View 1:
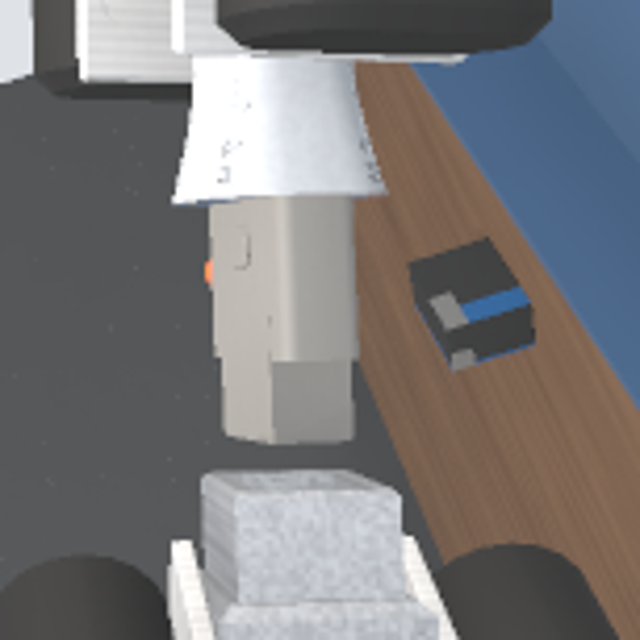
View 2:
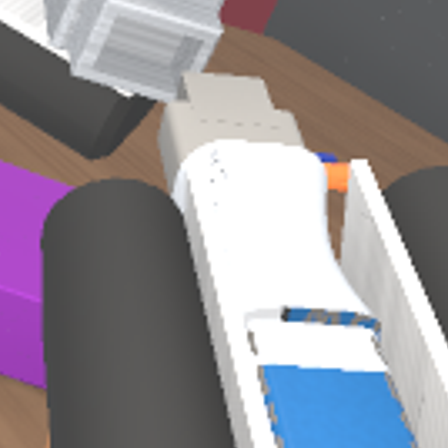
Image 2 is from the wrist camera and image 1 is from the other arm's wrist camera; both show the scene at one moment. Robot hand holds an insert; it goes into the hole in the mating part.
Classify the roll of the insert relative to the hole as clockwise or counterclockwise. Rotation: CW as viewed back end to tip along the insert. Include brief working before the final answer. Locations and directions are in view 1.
Across its tip, its midline runs from (250, 440) to (324, 436)
Matched to the hole, that would run from (247, 439) to (327, 437)
So it's rolled about 13° counterclockwise
=> counterclockwise
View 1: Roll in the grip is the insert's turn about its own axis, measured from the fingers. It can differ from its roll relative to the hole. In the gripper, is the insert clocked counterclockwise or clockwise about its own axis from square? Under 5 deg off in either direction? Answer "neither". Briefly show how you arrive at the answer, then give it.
Across its tip, its midline runs from (250, 440) to (324, 436)
Square in the fingers, that would run from (253, 440) to (321, 436)
So it's rolled about 9° clockwise
=> clockwise
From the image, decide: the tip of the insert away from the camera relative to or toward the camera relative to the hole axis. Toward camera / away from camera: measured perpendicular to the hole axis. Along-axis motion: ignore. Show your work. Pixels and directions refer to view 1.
View 1: tip at (287, 438), hole at (295, 480)
View 2: tip at (216, 96), hole at (147, 55)
Let g be the gap along the axis, d the offset away from view 1's camera, and s the offset to the right in view 1
s ≈ -0.4 mm
In view 1 it looks 2.9 mm out along the axis: 0.99 g + 0.11 d = 2.9
In view 2 it looks 5.9 mm across the axis (right is positive): 0.7 d - 0.71 s = 5.9
Solving: g = 2.0 mm, d = 8.0 mm
=> away
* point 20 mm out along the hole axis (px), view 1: (282, 174)
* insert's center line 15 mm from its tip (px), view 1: (278, 223)
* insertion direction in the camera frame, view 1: [0.03, 1.00, -0.08]
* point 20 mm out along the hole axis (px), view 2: (175, 177)
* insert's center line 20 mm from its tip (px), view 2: (254, 224)
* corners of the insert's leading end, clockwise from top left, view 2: (183, 70), (259, 78), (248, 122), (172, 115)
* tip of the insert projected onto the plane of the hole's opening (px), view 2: (212, 85)
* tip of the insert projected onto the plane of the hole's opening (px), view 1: (288, 467)
